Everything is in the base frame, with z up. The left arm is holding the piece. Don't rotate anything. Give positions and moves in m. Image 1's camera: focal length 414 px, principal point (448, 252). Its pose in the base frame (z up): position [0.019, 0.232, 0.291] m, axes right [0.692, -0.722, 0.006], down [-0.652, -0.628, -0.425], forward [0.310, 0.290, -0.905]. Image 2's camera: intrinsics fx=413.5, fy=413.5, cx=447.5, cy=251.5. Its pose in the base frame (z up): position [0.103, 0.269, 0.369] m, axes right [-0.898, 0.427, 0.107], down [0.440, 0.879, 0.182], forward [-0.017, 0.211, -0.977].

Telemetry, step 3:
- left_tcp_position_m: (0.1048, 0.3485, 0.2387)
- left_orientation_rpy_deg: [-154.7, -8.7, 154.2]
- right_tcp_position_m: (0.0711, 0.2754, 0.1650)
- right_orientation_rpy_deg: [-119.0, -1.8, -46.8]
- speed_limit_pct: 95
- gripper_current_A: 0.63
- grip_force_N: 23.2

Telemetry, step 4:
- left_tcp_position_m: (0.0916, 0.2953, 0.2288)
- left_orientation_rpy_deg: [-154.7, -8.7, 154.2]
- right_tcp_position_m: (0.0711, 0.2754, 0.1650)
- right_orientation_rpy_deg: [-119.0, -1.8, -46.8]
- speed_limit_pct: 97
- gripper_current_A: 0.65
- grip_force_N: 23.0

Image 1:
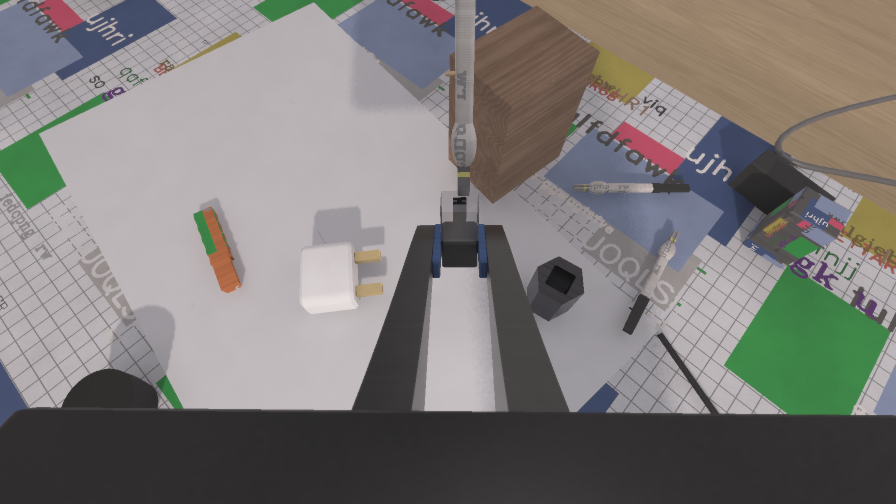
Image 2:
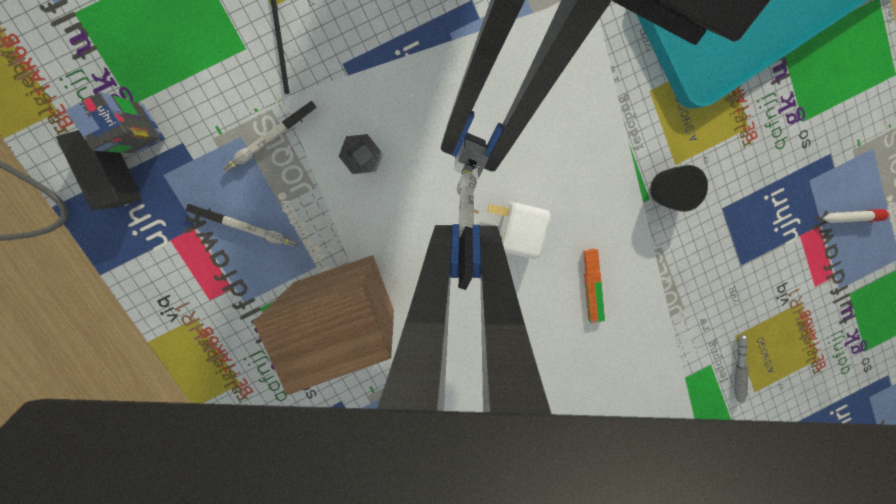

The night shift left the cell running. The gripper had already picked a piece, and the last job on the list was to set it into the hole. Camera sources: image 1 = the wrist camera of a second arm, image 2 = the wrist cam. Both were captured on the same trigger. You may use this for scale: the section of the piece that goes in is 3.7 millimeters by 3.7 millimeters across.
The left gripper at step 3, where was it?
(0.1048, 0.3485, 0.2387)

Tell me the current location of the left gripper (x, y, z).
(0.0916, 0.2953, 0.2288)

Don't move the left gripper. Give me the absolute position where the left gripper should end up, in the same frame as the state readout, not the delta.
(0.0916, 0.2953, 0.2288)
